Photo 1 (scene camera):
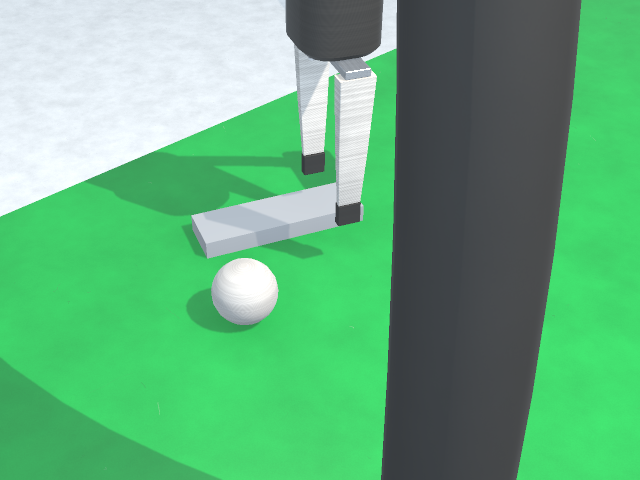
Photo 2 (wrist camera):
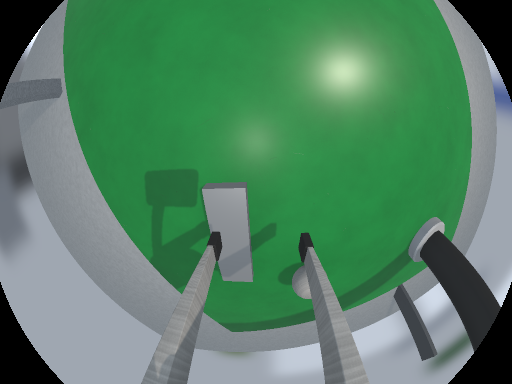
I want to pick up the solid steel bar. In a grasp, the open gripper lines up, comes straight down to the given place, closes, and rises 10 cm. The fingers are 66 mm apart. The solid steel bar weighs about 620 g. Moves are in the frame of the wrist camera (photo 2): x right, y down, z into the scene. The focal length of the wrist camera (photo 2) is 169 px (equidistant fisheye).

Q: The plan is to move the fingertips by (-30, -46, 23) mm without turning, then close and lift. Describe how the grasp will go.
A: It swings in the fingers, since they grip too far from its center of mass.

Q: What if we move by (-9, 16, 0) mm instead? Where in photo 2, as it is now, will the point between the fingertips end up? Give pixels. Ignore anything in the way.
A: (250, 258)

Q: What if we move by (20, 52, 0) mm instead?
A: (281, 291)

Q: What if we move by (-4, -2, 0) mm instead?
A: (255, 238)

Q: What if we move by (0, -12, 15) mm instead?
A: (260, 224)
